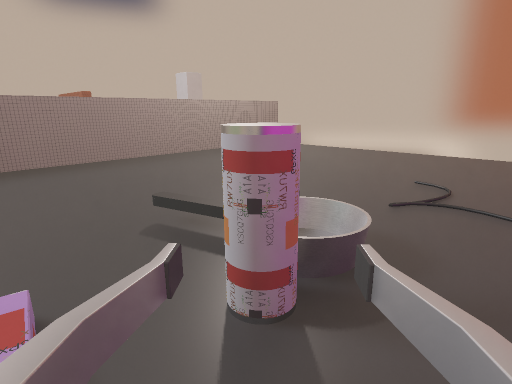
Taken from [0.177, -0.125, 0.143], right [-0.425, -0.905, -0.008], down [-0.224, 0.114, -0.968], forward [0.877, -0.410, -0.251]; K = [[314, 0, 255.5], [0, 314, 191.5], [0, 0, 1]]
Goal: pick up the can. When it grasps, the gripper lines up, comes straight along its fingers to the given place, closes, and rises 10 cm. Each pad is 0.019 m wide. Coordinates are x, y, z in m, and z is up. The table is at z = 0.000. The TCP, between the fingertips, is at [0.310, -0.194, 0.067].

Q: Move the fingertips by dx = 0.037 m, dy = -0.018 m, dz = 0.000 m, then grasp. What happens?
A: It slips out as the fingers close.

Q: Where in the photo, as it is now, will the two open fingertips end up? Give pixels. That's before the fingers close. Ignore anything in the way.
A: [197, 230] and [335, 231]

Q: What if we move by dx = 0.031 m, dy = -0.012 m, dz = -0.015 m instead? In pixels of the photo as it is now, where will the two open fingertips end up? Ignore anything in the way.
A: [192, 258] and [333, 259]

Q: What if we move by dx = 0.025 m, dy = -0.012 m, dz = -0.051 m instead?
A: [197, 311] and [336, 313]

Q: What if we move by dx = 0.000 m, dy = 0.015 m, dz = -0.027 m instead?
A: [158, 311] and [329, 314]

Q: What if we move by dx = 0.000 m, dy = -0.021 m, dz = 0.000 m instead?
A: [221, 251] and [385, 253]

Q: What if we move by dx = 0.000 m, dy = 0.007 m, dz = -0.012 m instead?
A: [170, 282] and [343, 284]

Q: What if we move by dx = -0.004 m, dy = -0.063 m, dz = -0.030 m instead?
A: [288, 285] and [436, 287]

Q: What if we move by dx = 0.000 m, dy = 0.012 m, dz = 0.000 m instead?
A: [159, 264] and [336, 266]

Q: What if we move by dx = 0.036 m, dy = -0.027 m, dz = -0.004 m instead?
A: [211, 234] and [348, 235]
